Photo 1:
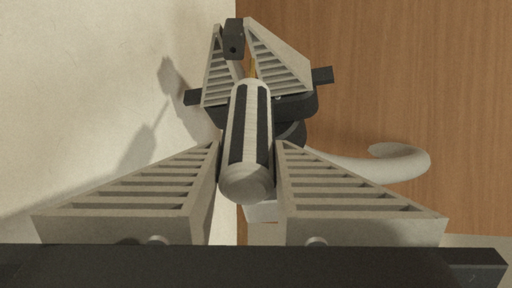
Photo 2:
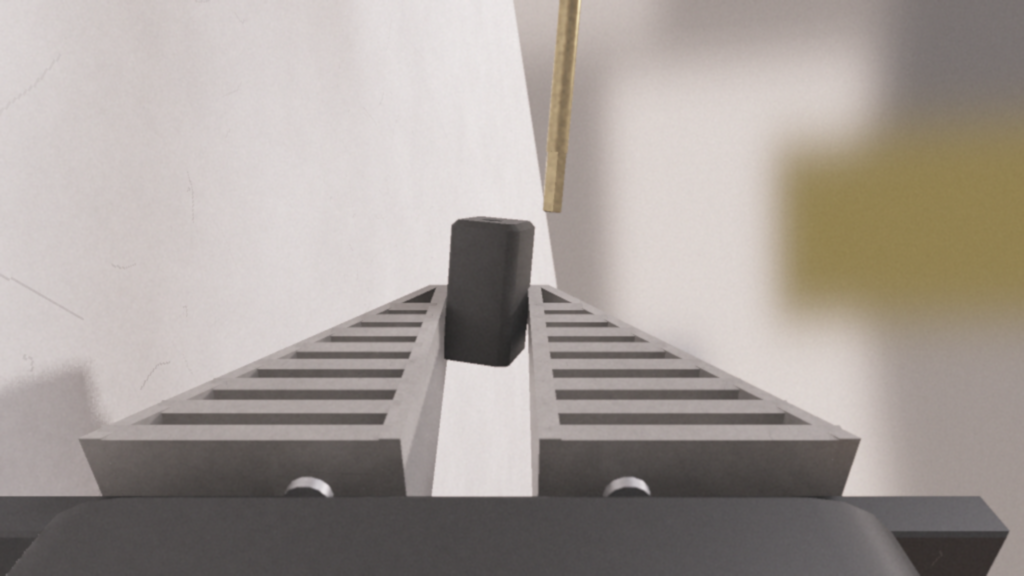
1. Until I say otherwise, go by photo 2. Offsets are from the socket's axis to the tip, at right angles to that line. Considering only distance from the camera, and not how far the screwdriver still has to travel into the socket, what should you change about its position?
Move it farther from the camera
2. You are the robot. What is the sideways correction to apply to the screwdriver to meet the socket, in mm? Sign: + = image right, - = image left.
-10.4 mm
